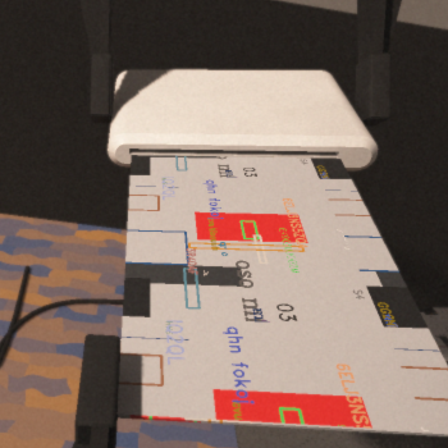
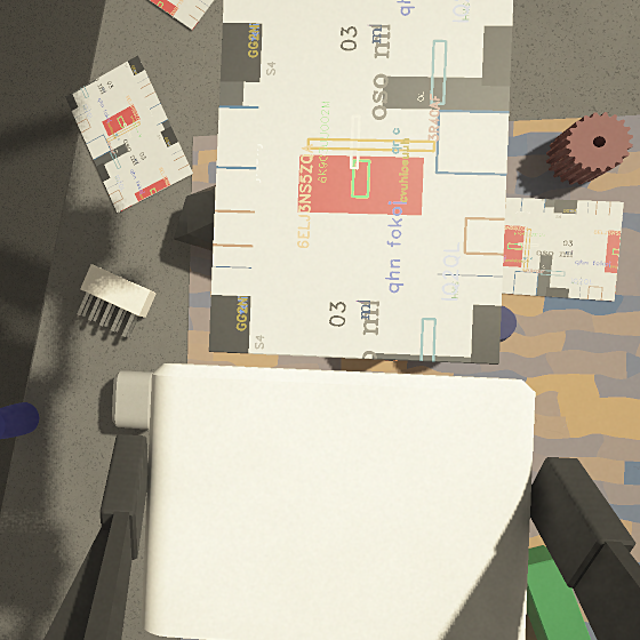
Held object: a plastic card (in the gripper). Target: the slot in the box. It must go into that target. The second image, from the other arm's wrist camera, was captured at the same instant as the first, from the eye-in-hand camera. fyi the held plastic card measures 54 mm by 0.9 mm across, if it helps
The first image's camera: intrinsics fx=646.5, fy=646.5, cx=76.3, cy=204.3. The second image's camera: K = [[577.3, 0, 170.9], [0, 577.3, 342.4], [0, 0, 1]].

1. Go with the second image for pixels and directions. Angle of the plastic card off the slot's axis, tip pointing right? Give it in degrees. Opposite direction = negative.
0.1
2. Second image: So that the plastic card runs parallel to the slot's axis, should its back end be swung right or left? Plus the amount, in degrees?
0.1° right
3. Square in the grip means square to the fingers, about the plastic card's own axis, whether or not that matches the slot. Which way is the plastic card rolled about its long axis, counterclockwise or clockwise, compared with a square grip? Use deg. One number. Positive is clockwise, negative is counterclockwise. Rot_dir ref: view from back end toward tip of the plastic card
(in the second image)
-1.1
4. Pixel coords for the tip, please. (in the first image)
(234, 157)
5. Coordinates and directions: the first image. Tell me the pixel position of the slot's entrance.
(232, 153)
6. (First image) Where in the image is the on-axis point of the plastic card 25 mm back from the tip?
(245, 209)
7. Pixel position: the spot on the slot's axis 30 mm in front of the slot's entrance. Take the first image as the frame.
(246, 214)
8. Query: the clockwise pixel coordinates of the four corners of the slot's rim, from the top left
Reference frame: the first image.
(132, 148), (336, 151), (335, 157), (131, 154)
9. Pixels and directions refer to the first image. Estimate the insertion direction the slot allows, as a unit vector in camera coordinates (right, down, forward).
[0.10, -0.53, 0.84]
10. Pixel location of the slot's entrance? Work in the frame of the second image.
(351, 372)
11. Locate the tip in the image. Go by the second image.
(351, 358)
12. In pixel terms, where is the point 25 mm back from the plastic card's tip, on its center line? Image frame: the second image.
(356, 226)
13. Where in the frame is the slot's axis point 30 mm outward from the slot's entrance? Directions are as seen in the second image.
(358, 213)
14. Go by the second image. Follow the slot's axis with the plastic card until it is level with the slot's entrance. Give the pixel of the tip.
(350, 372)
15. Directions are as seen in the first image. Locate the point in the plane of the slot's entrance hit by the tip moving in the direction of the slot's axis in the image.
(233, 153)
